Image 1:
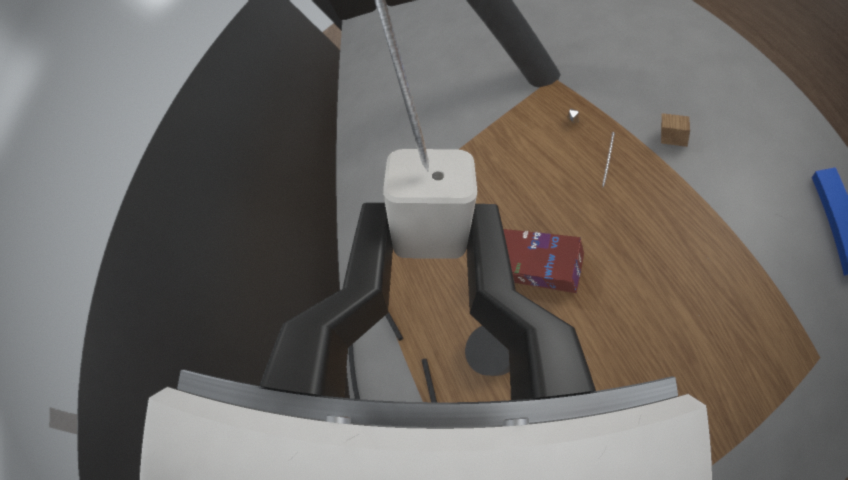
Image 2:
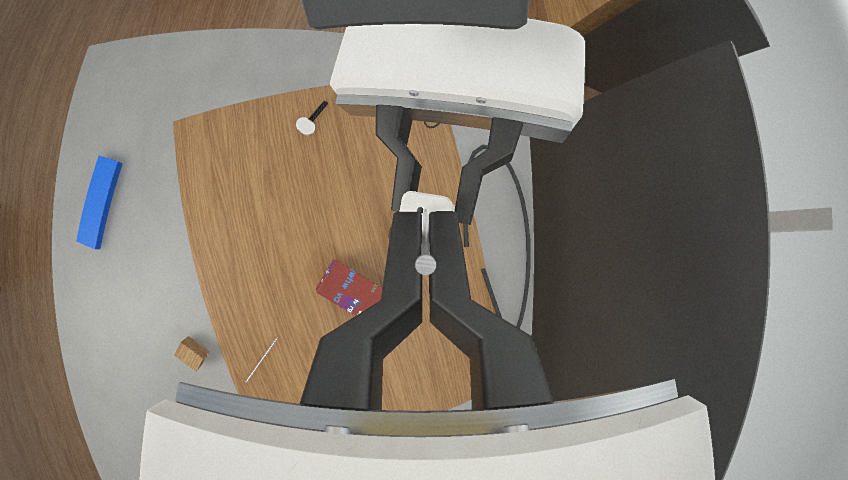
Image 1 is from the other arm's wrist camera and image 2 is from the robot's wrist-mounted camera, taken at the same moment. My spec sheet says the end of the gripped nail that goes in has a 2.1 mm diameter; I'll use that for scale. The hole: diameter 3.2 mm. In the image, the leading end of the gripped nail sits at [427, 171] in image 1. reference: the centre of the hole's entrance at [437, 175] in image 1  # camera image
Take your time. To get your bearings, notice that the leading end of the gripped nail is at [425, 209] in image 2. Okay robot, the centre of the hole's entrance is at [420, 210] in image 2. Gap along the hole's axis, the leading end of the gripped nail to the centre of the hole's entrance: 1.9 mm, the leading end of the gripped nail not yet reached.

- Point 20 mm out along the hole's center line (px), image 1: [439, 112]
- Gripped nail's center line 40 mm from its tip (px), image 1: [383, 13]
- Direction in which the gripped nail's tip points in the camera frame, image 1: [0.22, 0.69, 0.69]
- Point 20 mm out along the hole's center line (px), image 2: [410, 204]
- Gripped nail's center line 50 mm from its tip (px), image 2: [425, 235]
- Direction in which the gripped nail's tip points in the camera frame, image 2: [0.00, -0.24, 0.97]
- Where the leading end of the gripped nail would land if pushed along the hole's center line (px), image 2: [425, 210]
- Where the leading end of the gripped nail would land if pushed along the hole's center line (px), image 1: [427, 176]
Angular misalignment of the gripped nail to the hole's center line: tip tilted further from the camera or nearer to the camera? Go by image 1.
Nearer
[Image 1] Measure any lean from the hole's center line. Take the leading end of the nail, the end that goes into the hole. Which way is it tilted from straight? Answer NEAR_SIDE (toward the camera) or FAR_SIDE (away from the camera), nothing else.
NEAR_SIDE
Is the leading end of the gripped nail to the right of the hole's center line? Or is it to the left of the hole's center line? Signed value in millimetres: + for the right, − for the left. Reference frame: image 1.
-2.6
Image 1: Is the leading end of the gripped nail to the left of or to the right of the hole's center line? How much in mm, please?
Left, 2.6 mm
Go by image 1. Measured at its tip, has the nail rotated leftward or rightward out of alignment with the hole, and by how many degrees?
Rightward, 13°
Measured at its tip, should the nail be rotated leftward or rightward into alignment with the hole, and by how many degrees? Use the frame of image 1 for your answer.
Leftward, 13°
